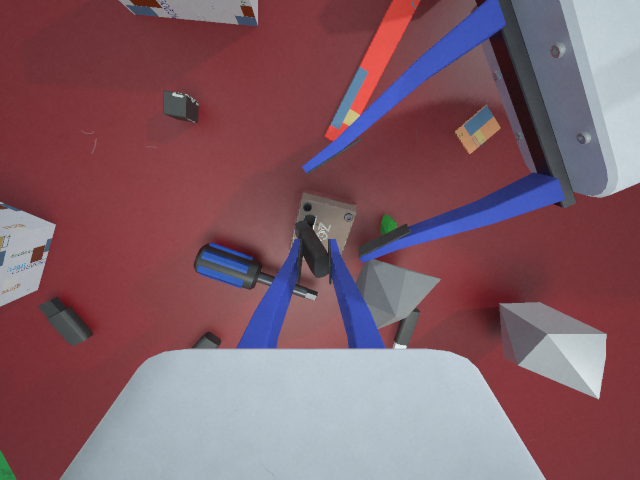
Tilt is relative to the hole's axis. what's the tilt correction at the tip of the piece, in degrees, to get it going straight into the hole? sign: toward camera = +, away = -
-4°
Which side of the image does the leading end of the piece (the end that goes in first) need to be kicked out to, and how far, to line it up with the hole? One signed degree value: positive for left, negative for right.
-21°
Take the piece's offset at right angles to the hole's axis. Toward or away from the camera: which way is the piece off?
Toward the camera
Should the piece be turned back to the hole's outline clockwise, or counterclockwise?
clockwise
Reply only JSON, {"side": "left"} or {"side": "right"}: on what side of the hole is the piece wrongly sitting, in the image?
{"side": "left"}
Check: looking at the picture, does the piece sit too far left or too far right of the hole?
Too far left
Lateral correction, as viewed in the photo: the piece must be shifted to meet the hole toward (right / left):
Right
